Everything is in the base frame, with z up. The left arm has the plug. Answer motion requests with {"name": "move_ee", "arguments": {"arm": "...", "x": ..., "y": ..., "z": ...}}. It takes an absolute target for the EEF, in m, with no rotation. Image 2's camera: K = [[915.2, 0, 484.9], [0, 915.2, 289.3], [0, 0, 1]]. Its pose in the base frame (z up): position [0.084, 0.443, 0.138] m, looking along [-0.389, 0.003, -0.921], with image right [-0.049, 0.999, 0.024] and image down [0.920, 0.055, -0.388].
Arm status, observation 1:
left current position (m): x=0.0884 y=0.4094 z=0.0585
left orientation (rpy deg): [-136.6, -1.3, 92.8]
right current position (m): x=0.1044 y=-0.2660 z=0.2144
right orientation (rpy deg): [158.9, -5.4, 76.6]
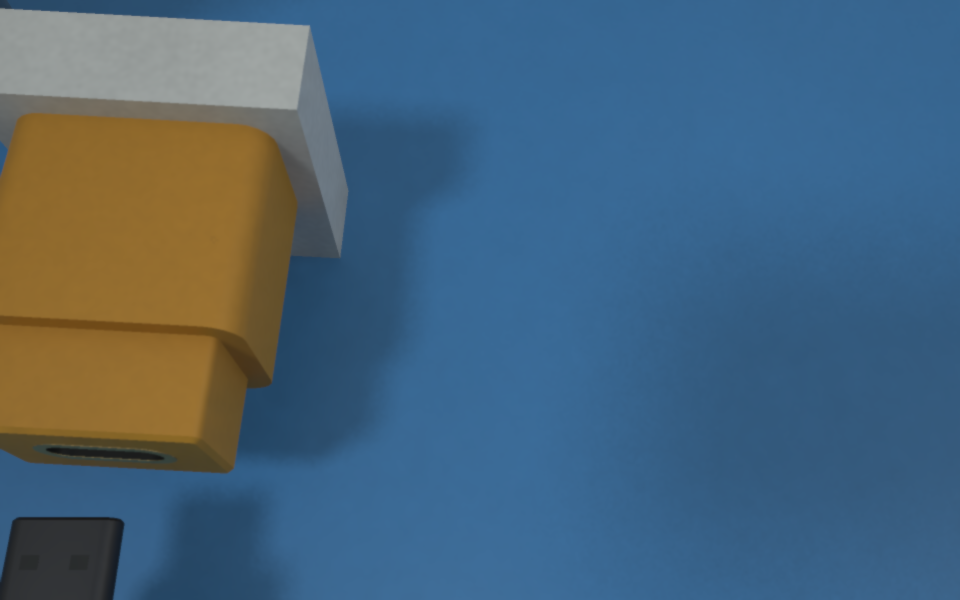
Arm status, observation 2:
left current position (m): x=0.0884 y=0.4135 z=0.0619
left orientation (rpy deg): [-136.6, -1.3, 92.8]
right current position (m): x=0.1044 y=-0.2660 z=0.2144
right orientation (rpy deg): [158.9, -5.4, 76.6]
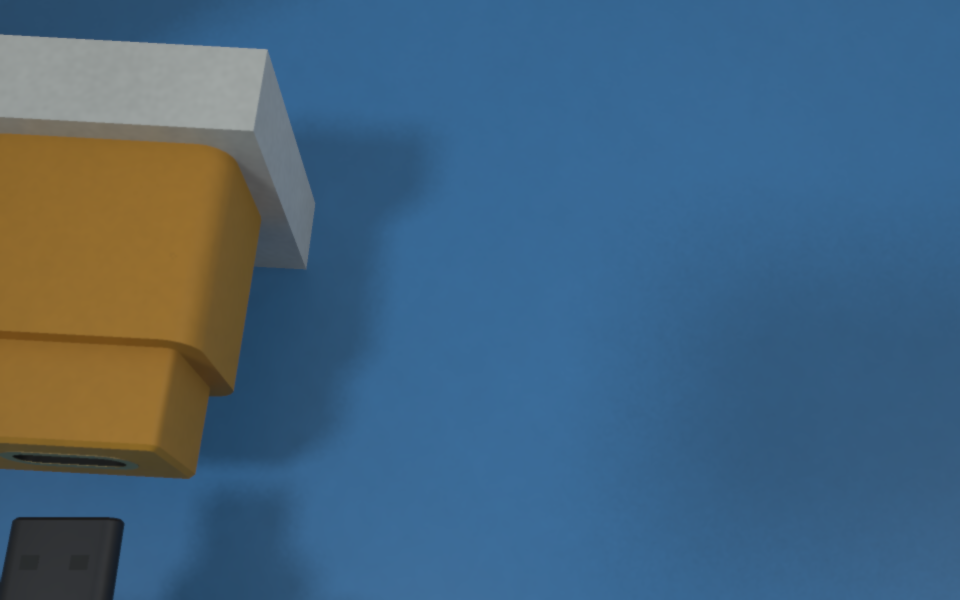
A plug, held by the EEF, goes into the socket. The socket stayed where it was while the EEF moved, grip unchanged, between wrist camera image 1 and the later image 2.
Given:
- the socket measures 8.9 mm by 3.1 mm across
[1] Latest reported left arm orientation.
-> [-136.6, -1.3, 92.8]
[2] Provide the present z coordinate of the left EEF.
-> 0.0619 m
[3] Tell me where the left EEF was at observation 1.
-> x=0.0884 y=0.4094 z=0.0585
